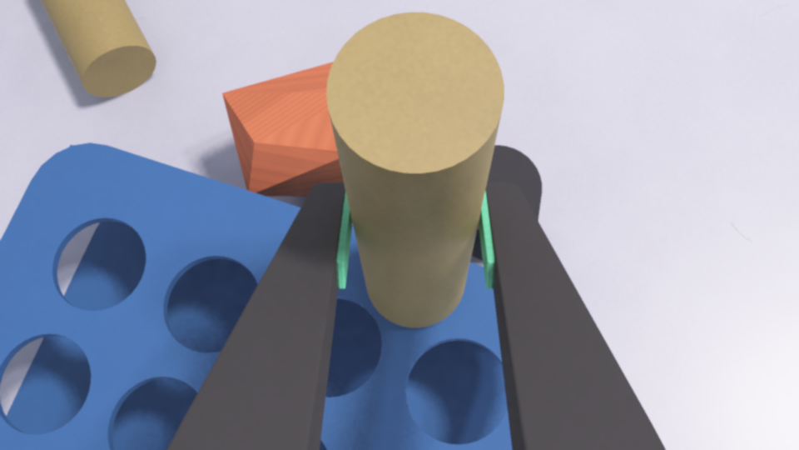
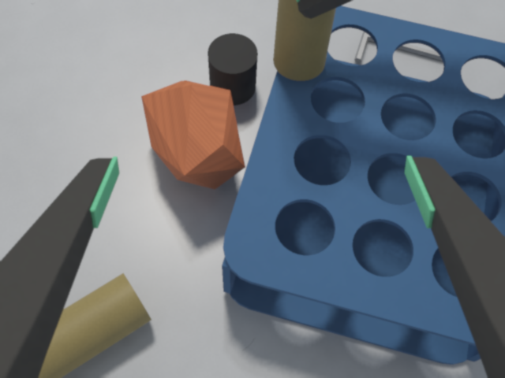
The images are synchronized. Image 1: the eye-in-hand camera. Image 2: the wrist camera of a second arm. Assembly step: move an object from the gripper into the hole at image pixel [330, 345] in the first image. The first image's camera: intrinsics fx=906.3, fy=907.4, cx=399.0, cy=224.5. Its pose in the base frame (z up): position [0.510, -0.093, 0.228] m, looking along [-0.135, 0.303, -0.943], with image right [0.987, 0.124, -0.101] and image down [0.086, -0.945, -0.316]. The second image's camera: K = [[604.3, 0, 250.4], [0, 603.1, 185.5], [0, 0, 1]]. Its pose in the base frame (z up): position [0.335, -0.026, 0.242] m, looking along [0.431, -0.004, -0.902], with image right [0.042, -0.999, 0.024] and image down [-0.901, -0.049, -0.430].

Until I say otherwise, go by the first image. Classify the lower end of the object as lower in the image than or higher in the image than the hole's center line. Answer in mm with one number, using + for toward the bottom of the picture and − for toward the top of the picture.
-13.7
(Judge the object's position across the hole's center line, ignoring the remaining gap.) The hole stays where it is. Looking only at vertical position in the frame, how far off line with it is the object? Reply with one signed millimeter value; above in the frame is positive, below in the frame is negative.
+13.7 mm
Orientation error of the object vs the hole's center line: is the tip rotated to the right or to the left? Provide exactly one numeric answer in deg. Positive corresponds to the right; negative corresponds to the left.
-5
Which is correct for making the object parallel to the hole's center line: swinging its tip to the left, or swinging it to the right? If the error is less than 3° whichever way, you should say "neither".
right
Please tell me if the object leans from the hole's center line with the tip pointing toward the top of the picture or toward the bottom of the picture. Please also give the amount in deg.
up, 1°
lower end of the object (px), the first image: [415, 278]
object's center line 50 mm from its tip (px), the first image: [415, 201]
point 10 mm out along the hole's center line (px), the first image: [322, 336]
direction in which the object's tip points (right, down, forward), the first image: [0.02, 0.31, 0.95]
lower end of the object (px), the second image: [299, 60]
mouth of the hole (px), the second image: [337, 99]
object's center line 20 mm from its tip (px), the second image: [304, 24]
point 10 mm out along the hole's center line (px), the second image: [341, 84]
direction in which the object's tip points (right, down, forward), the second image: [-0.03, 0.51, 0.86]
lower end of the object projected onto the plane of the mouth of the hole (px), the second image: [298, 63]
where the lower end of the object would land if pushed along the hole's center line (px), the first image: [416, 281]
